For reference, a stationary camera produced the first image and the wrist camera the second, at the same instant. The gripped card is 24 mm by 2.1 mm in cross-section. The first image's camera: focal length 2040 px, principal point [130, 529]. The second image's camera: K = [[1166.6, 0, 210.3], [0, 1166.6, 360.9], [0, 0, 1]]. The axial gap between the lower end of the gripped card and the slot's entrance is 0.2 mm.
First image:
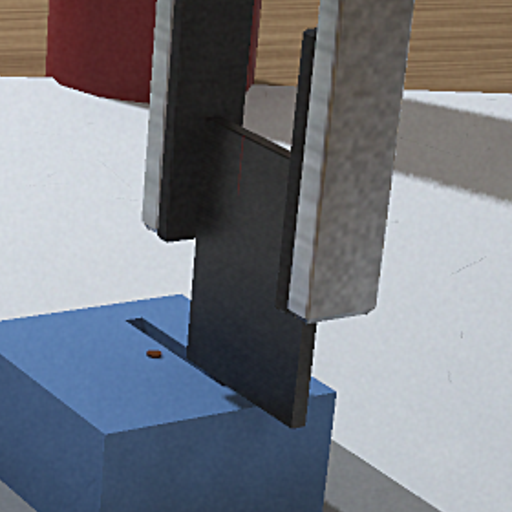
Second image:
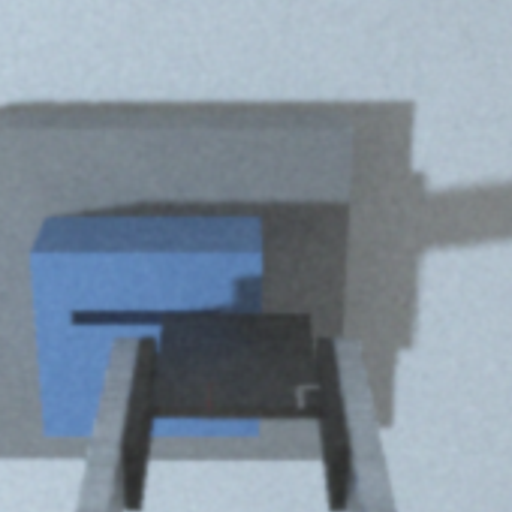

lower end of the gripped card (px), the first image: [243, 392]
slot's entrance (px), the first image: [181, 351]
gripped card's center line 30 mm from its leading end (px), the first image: [266, 159]
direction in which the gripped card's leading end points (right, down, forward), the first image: [-0.06, 0.89, 0.45]
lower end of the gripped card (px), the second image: [236, 319]
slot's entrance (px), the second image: [145, 317]
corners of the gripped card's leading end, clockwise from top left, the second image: [162, 313], [309, 313], [309, 325], [163, 324]
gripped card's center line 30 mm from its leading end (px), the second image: [235, 406]
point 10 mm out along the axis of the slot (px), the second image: [140, 344]
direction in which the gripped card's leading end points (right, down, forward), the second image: [0.02, -0.45, 0.90]
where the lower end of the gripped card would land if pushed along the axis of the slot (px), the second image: [236, 318]
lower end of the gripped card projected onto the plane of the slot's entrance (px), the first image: [243, 393]

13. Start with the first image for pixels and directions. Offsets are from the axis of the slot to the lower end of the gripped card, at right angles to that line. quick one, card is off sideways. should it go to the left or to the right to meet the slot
to the left

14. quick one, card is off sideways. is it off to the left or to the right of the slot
to the right

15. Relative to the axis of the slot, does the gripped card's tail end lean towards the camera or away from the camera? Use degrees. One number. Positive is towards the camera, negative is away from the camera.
0

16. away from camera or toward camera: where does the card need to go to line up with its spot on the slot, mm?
away from camera, 12 mm

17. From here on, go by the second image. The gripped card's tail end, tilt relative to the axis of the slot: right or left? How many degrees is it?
0°
